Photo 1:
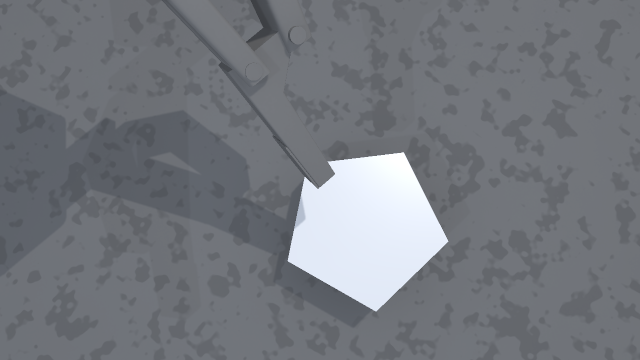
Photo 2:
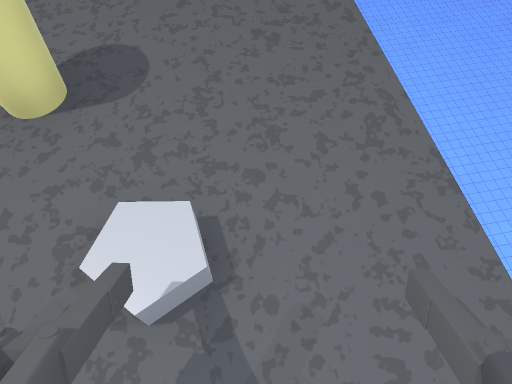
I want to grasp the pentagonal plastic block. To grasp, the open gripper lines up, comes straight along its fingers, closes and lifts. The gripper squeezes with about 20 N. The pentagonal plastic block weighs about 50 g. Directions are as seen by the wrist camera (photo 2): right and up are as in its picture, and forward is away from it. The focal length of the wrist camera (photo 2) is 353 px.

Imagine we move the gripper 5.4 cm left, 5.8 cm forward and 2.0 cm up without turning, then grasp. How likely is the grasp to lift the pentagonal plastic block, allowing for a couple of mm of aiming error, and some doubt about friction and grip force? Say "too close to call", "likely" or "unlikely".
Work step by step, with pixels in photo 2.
Open fingertips: (71, 216) and (263, 219)
Their height above the table: 1.0 cm
Way in: clear.
The fingers overlap it by 2.6 cm from their tips.
Width at the pads: 5.4 cm
Once gripped, the pads press on it about 30° from head-on.
Weight: about 50 g
Center of mass: (152, 255)
The pads can hold that.
Answer: likely

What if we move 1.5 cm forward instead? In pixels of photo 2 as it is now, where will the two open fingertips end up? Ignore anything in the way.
(144, 268) and (391, 273)

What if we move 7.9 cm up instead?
(131, 76) and (406, 76)

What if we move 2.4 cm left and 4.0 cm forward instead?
(113, 258) and (324, 262)

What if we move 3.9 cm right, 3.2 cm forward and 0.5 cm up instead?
(234, 250) and (459, 254)

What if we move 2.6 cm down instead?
(131, 344) and (406, 351)

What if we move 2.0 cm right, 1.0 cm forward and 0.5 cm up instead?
(188, 258) and (445, 263)
